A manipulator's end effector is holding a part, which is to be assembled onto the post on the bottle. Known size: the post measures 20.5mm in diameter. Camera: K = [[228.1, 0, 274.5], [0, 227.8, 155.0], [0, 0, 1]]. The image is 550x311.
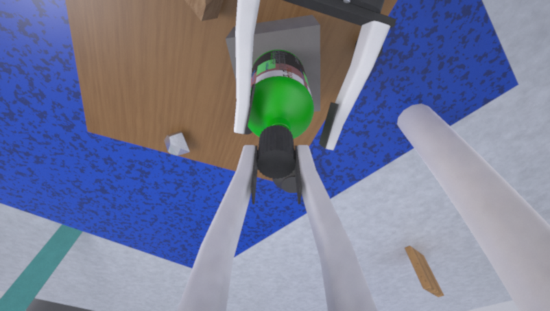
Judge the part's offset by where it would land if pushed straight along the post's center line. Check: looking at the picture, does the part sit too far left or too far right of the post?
Too far left

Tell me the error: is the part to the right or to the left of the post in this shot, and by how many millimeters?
To the left, 2.2 millimeters

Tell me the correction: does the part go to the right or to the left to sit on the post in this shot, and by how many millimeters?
To the right, 2.2 millimeters
